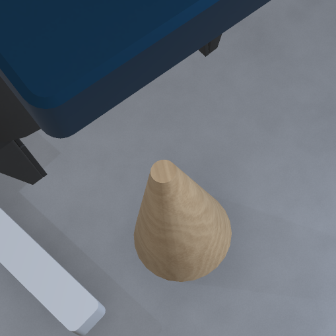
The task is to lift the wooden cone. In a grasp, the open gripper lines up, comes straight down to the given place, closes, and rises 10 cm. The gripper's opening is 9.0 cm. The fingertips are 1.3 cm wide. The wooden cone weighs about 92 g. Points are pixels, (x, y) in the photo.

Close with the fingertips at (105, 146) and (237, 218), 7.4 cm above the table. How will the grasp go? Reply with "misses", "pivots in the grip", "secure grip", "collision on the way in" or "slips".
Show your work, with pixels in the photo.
Way in: clear.
The fingers overlap it by 3.1 cm from their tips.
Width at the pads: 2.8 cm
Once gripped, the pads press on it about 15° from head-on.
Weight: about 92 g
Center of mass: (177, 218), 0.6 cm horizontally from the middle of where it's gripped
The pads can hold that.
Answer: secure grip
